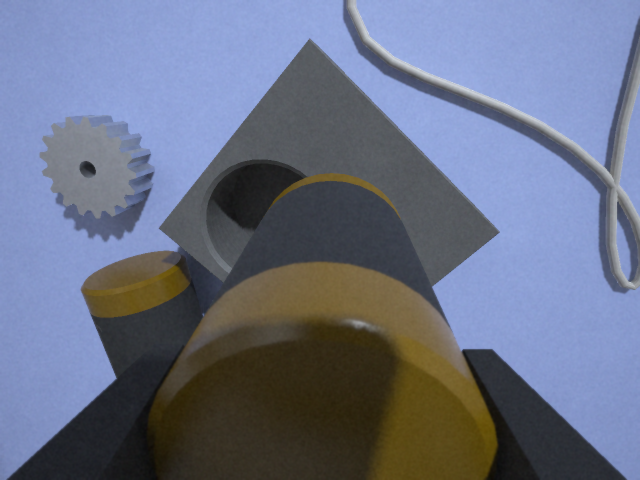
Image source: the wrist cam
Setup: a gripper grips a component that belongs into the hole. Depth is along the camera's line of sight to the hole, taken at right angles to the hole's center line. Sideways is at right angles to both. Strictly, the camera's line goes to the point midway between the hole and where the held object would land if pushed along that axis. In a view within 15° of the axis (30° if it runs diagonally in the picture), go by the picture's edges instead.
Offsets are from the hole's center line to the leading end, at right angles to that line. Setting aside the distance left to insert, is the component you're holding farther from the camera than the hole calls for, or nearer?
Nearer
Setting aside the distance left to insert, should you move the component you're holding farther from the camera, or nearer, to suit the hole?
Farther
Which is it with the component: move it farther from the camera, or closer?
Move it farther from the camera, 17 mm.
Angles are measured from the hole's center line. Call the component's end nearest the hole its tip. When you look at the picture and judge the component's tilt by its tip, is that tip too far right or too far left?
The tip is too far left.
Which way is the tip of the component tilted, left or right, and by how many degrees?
Left, 3.8 degrees
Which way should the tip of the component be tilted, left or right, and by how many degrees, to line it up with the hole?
Right, 3.8 degrees
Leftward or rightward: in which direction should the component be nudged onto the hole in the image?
Leftward
